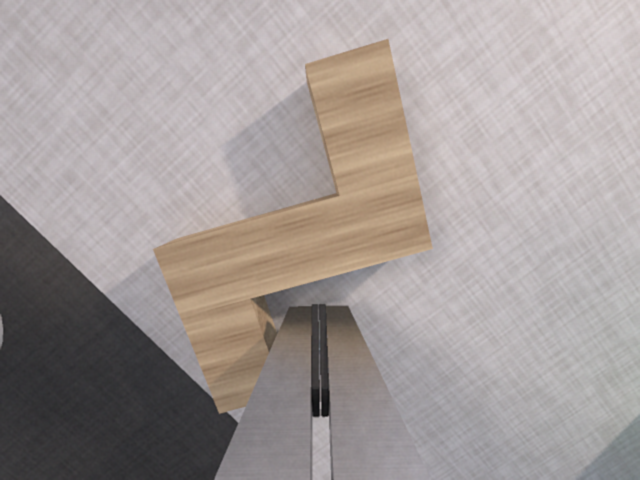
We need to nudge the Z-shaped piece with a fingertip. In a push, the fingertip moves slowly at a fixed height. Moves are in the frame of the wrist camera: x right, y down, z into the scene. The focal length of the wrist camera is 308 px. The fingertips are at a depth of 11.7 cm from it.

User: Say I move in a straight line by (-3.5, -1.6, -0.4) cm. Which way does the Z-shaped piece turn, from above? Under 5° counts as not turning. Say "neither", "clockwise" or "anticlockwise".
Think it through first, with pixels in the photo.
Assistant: The push goes from (318, 319) to (224, 279).
In the photo, it goes mostly left.
The center of mass is at (295, 243).
The push's line passes below the center of mass.
Pushing left, below the center of mass, turns it clockwise.
Answer: clockwise

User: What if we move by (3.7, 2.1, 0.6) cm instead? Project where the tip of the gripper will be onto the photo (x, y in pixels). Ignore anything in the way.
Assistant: (413, 369)

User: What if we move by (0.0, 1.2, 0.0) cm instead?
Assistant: (318, 350)

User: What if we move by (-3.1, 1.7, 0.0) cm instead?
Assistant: (237, 362)

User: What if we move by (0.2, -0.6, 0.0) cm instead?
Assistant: (324, 303)

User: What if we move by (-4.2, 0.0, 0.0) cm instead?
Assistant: (208, 319)
